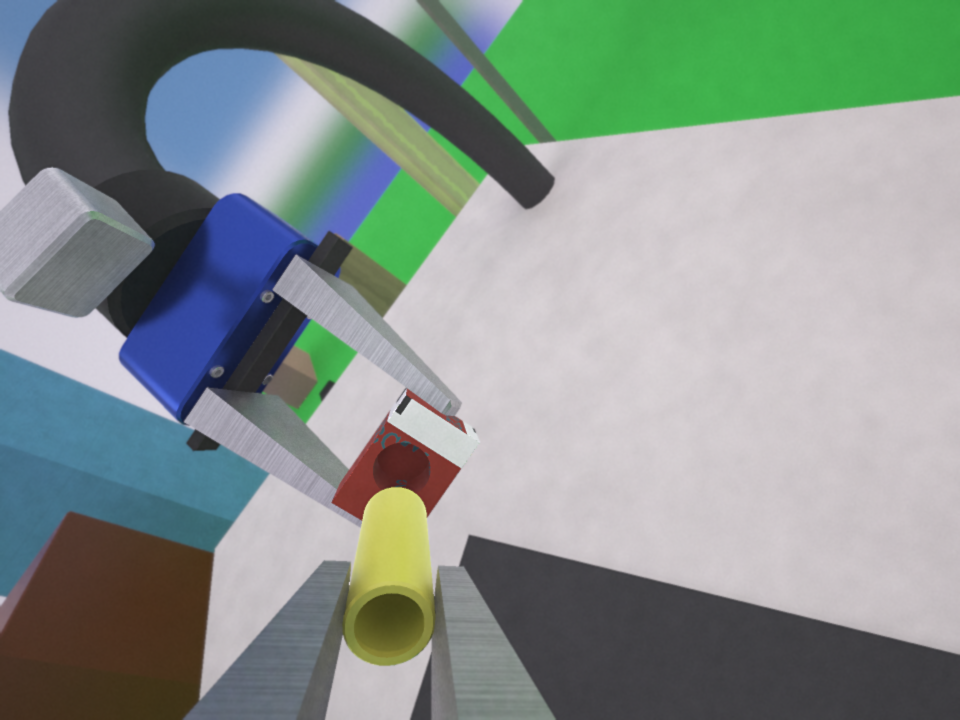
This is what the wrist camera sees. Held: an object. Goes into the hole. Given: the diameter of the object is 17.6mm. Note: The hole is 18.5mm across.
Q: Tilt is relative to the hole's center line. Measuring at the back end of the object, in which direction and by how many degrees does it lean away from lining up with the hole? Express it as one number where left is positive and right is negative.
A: -2°
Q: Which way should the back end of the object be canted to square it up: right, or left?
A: It should be canted left.
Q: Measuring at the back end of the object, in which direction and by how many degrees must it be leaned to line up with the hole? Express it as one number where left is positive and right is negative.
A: +2°
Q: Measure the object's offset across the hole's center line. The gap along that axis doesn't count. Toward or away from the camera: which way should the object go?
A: Toward the camera
